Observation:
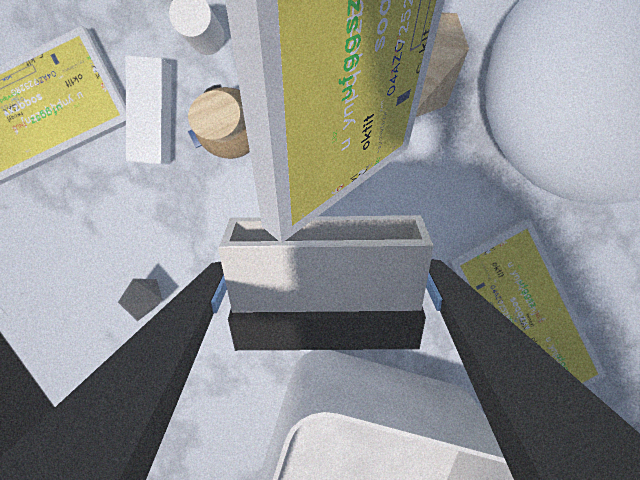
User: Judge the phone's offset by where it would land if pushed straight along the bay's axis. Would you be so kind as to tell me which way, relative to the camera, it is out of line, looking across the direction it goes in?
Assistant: Away from the camera

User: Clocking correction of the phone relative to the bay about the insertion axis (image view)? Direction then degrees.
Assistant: CW 46 deg

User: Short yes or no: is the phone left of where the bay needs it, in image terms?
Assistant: No

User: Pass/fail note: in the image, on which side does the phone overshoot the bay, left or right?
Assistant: Right

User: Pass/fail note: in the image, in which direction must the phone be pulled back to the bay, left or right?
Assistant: Left

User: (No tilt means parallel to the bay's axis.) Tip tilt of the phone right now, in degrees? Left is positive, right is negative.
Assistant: +2°

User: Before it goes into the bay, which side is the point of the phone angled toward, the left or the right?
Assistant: It's angled toward the left.

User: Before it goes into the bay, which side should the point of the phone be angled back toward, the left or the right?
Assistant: It should be angled back toward the right.

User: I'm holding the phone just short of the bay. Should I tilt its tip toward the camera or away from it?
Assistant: Toward the camera.

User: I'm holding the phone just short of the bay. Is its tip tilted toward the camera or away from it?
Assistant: Away from the camera.

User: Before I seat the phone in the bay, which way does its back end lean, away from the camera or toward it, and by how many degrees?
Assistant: Toward the camera, by 17 degrees.
